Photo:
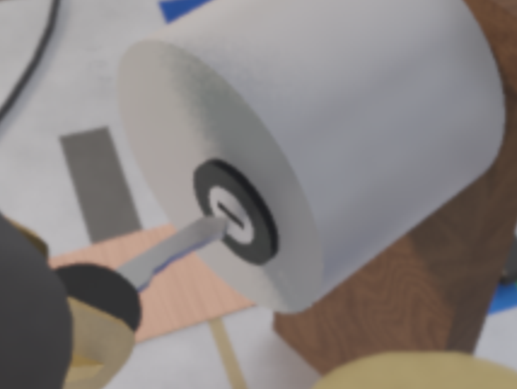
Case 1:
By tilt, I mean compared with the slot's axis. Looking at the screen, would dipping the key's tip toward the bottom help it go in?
No
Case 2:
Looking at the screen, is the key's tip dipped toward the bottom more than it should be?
Yes
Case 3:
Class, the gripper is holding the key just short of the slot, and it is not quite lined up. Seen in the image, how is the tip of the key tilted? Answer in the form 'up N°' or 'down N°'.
down 3°
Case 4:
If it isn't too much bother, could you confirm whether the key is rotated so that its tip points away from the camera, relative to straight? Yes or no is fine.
Yes
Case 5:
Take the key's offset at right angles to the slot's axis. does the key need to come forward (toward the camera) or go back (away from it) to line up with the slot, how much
forward, 3.1 mm
